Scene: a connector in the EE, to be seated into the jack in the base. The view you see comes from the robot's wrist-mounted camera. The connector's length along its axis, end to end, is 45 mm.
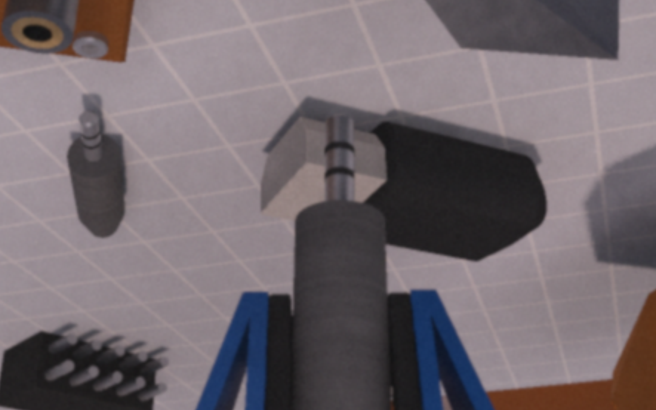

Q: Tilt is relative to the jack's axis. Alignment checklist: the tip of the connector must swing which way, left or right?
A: left
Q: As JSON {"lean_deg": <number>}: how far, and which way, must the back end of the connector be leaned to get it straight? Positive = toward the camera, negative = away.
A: {"lean_deg": -2}
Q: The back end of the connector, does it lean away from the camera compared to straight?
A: No
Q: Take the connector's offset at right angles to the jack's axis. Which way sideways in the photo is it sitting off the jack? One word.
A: right
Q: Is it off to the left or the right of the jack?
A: right
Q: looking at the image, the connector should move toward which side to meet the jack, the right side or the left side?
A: the left side
